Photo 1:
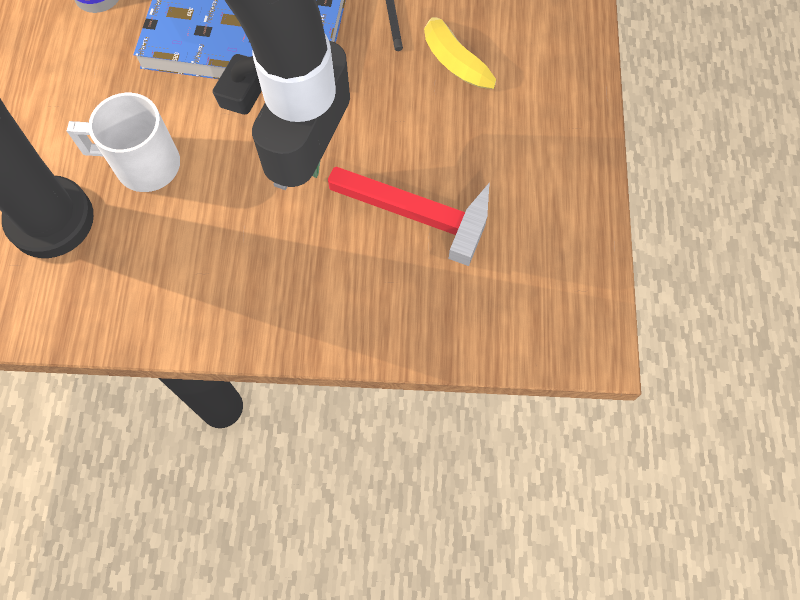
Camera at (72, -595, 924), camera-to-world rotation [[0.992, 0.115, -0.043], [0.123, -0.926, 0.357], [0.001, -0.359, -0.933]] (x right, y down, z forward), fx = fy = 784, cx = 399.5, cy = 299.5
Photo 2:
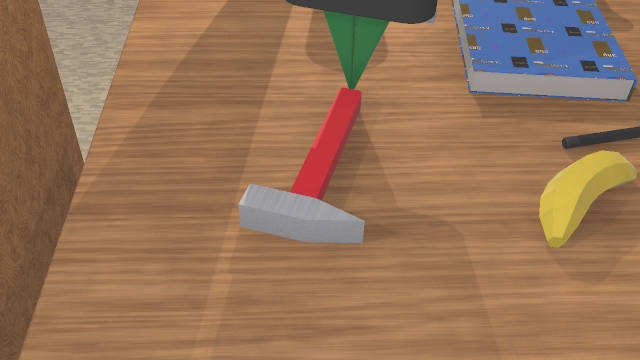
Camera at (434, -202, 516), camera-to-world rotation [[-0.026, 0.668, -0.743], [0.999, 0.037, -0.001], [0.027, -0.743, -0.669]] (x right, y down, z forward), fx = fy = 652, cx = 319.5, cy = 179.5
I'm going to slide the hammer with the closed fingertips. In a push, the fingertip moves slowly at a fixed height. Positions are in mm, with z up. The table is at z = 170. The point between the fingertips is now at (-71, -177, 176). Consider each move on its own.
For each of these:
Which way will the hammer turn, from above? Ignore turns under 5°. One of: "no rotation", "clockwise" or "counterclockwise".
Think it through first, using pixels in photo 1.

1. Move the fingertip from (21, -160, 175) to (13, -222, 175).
Center of mass: (463, 226)
Path: (401, 172) to (387, 221)
Looking along the push, its line passes 80 mm right of the center of mass.
Pushing on the right turns it counterclockwise.
Answer: counterclockwise

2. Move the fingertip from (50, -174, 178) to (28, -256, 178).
Center of mass: (463, 226)
Path: (426, 185) to (396, 251)
Looking along the push, its line passes 55 mm right of the center of mass.
Pushing on the right turns it counterclockwise.
Answer: counterclockwise

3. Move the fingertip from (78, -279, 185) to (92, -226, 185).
Center of mass: (463, 226)
Path: (442, 274) to (460, 229)
Looking along the push, its line passes 1 mm left of the center of mass.
That leaves almost no lever to turn it.
Answer: no rotation

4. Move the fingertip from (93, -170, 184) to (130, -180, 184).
Center of mass: (463, 226)
Path: (466, 183) to (500, 195)
Looking along the push, its line passes 48 mm left of the center of mass.
Pushing on the left turns it clockwise.
Answer: clockwise

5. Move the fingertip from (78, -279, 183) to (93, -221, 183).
Center of mass: (463, 226)
Path: (442, 275) to (462, 226)
Looking along the push, its line passes 1 mm left of the center of mass.
That leaves almost no lever to turn it.
Answer: no rotation

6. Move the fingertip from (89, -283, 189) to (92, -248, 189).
Center of mass: (463, 226)
Path: (453, 277) to (459, 247)
The line of the push goes through the center of mass.
That leaves almost no lever to turn it.
Answer: no rotation

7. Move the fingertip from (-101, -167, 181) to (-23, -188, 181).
Center of mass: (463, 226)
Path: (289, 163) to (357, 187)
Looking along the push, its line passes 1 mm left of the center of mass.
That leaves almost no lever to turn it.
Answer: no rotation

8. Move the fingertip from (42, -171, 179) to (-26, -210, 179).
Center of mass: (463, 226)
Path: (419, 181) to (352, 206)
Looking along the push, its line passes 68 mm right of the center of mass.
Pushing on the right turns it counterclockwise.
Answer: counterclockwise
